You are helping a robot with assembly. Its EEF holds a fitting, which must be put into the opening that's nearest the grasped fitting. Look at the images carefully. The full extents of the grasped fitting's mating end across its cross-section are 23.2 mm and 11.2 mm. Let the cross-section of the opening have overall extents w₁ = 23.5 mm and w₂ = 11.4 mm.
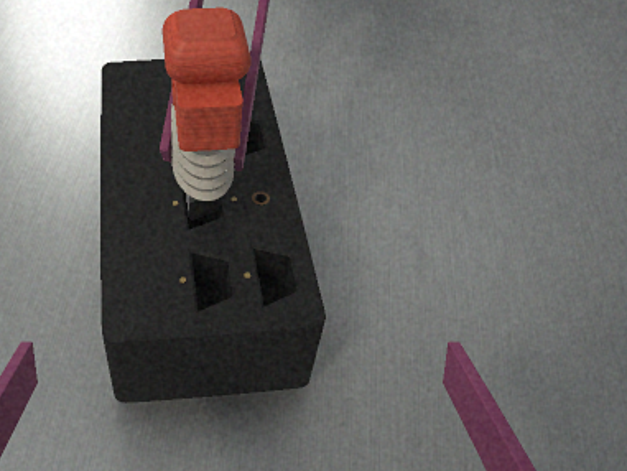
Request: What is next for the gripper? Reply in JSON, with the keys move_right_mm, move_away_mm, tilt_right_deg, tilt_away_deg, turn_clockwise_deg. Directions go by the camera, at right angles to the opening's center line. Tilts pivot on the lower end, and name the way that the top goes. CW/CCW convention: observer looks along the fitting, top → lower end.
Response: {"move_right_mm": 0.0, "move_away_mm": 0.1, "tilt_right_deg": 0, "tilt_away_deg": 0, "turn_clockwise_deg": 0}

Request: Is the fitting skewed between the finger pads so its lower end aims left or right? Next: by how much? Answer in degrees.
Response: 0°

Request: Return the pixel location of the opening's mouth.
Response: (202, 201)

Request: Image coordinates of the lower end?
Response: (202, 200)

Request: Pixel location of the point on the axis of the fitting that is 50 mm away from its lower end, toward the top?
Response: (204, 85)

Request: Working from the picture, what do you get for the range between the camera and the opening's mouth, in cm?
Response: 25.3 cm

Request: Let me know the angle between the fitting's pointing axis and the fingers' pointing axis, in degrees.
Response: 62°

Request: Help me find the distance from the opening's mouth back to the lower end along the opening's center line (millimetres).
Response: 1 mm

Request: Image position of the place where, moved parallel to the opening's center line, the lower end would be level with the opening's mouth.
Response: (202, 201)

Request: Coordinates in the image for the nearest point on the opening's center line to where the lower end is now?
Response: (202, 200)
